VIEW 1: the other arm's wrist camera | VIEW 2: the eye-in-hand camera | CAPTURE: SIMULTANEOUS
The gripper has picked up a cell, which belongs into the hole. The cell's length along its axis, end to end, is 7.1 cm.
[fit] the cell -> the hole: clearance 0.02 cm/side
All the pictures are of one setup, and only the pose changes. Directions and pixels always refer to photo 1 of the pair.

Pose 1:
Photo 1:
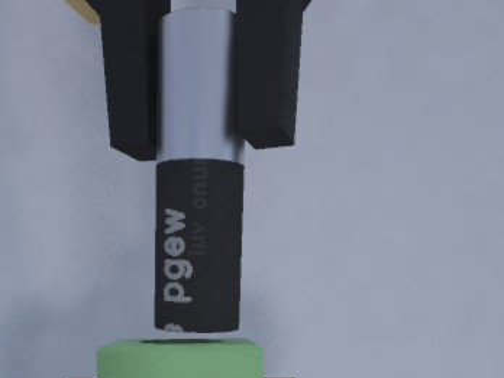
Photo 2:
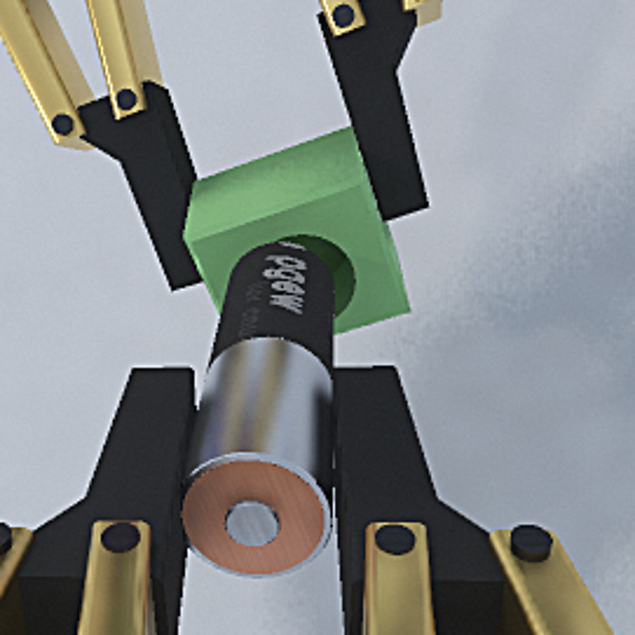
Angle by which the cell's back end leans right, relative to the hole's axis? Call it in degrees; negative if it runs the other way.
2
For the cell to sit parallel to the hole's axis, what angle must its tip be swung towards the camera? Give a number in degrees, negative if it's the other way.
4
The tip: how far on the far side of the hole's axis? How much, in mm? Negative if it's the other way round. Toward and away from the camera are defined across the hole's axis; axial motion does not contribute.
-1.5

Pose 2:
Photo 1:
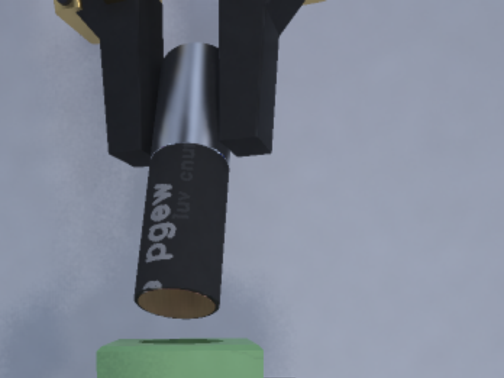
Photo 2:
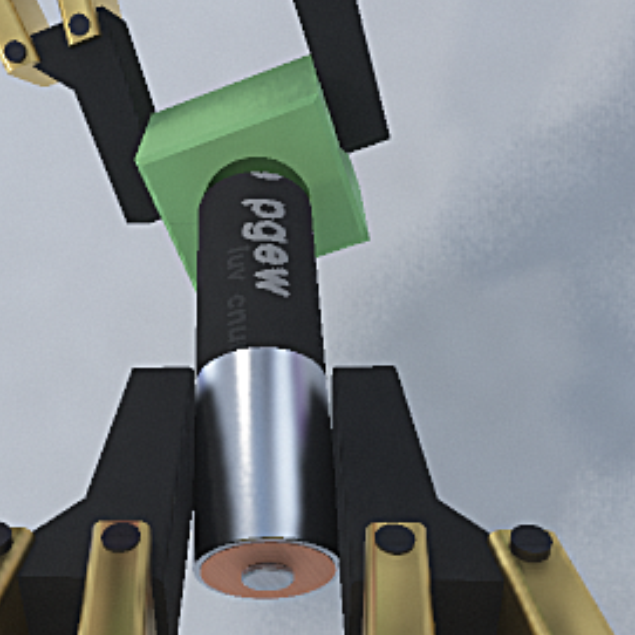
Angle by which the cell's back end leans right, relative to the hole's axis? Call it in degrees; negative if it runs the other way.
6
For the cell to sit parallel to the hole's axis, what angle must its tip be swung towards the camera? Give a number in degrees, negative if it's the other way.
-21
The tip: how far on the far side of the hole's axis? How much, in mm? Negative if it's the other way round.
-3.1
